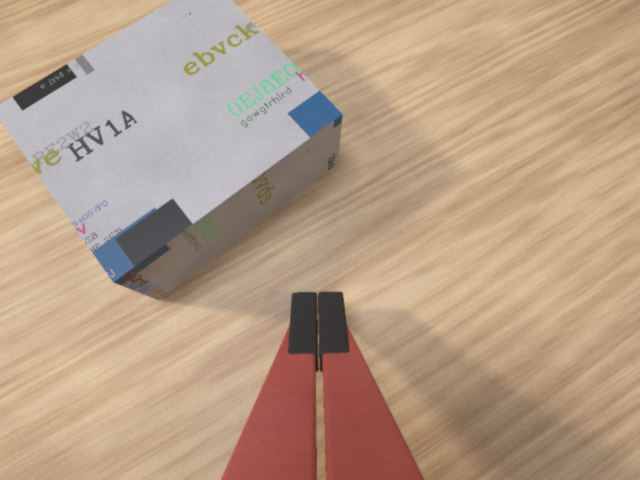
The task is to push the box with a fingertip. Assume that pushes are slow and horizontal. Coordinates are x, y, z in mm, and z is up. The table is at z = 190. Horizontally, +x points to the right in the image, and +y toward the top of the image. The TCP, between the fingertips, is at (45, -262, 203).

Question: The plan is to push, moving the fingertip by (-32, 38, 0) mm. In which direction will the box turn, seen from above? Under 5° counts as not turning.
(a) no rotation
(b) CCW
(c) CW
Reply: a
